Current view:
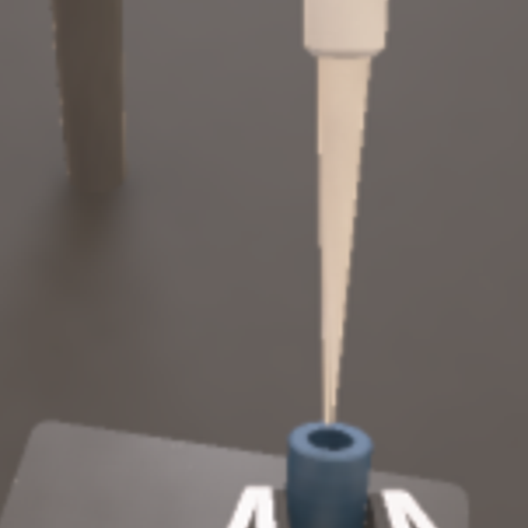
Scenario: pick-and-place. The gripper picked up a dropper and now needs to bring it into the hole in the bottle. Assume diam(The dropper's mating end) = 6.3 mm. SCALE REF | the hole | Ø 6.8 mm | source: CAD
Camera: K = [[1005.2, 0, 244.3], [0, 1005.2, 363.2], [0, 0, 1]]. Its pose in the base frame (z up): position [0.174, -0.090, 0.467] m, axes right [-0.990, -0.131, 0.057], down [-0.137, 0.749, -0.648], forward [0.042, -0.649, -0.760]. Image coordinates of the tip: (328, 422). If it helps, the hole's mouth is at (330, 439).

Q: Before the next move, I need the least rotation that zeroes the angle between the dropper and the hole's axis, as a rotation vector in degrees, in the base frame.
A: [3, -2, -1]

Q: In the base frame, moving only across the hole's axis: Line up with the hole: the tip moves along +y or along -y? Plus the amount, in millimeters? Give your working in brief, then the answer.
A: Move right ≈ 0.5 mm, along [-1.00, -0.01, 0.07]
Move to the far side ≈ -1.3 mm, along [-0.02, -0.90, -0.44]
y: 0.5 × -0.01 + -1.3 × -0.9 = 1.2 mm
Answer: 1.2 mm +y

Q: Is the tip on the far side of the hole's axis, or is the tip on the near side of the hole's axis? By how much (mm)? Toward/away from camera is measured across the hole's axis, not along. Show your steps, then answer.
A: Tip at (328, 422), hole at (330, 439)
Gap along the axis ≈ 2.0 mm
Pushed straight in, it lands at (327, 434)
Its miss has a component of 4.1 px to the far side
Scale that way ≈ 3.18 px/mm
Offset = 4.1 / 3.18 = 1.3 mm
Answer: 1.3 mm to the far side

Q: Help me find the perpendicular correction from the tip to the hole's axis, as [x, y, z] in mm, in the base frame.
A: [-0.4, 1.2, 0.6]

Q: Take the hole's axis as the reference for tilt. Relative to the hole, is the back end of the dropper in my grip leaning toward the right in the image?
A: No

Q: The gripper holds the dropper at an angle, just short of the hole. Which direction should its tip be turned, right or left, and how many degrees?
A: Left, 2 degrees

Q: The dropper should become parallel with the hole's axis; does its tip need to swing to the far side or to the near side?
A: Near side
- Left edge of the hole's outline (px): (306, 437)
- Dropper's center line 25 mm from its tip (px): (335, 252)
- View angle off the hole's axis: 63 deg
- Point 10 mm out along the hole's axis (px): (336, 373)
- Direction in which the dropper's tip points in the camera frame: [0.00, 0.91, 0.42]
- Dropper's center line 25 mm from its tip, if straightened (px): (342, 250)
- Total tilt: 3 deg
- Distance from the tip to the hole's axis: 1.4 mm
